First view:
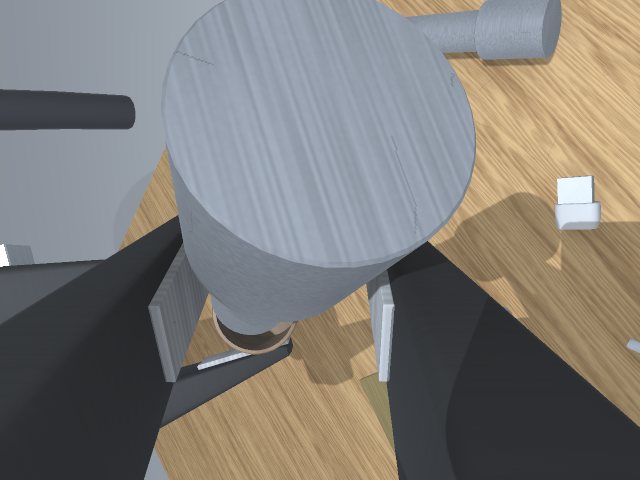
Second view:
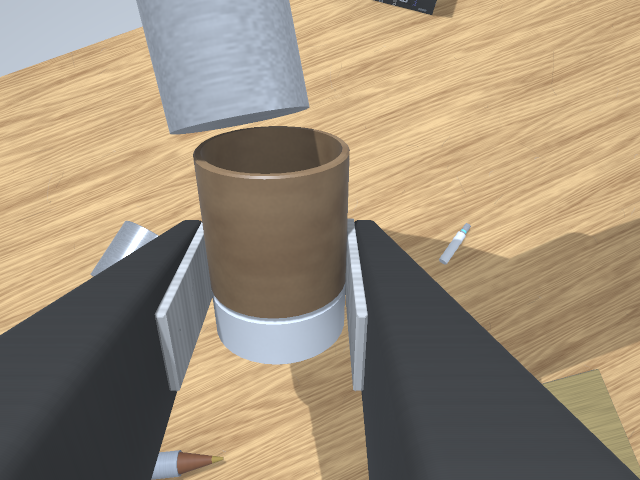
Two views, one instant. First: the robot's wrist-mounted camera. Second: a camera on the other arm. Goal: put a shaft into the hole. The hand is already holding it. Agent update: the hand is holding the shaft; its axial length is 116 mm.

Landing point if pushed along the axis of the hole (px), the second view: (243, 145)
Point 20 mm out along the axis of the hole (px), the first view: (245, 318)
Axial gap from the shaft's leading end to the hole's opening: 5.0 mm
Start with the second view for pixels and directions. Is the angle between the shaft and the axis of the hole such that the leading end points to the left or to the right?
Right
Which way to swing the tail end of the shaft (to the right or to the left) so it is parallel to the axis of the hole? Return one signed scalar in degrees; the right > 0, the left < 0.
8
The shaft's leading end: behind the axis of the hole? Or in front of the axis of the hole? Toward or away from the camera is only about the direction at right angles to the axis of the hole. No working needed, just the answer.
Behind
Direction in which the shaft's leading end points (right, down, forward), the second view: [0.19, 0.96, 0.20]
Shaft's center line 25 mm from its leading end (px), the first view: (258, 278)
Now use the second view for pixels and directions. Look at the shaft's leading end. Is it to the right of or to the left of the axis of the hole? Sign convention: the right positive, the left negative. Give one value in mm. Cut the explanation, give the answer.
-5.8
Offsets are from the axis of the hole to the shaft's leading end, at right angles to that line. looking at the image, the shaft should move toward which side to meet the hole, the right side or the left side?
the right side
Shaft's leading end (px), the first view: (251, 294)
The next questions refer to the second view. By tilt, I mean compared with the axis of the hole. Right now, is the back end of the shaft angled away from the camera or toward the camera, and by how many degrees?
Away from the camera, 19 degrees
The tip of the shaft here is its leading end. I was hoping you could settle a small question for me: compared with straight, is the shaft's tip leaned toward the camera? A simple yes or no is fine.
Yes
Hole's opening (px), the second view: (272, 147)
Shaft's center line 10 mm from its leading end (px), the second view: (229, 68)
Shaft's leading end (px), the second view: (240, 120)
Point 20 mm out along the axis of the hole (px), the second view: (266, 40)
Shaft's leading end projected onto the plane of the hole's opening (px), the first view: (253, 293)
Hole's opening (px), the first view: (254, 310)
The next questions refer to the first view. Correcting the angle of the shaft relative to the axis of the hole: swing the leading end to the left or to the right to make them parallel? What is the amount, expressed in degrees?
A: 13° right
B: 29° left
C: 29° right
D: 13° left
A
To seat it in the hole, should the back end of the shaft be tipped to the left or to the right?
left
